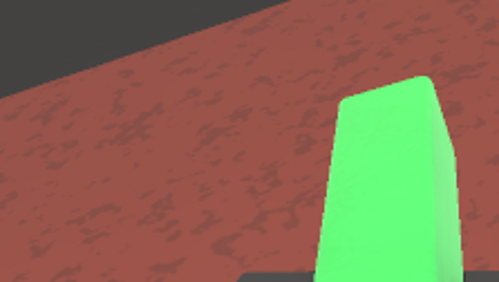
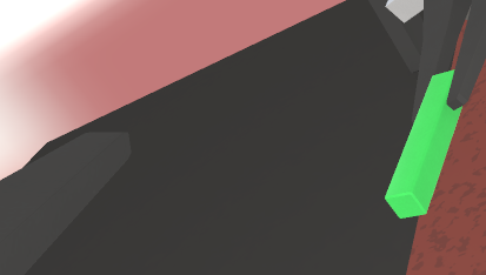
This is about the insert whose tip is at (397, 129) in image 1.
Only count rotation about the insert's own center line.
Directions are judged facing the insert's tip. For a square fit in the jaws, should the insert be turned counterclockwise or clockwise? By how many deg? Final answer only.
counterclockwise, 16 deg

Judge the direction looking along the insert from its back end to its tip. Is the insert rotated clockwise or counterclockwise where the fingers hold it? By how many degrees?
counterclockwise, 16 deg

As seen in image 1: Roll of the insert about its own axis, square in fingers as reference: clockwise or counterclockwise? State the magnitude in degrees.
counterclockwise, 16 deg

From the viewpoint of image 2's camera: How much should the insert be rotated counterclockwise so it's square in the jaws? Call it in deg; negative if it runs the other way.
16
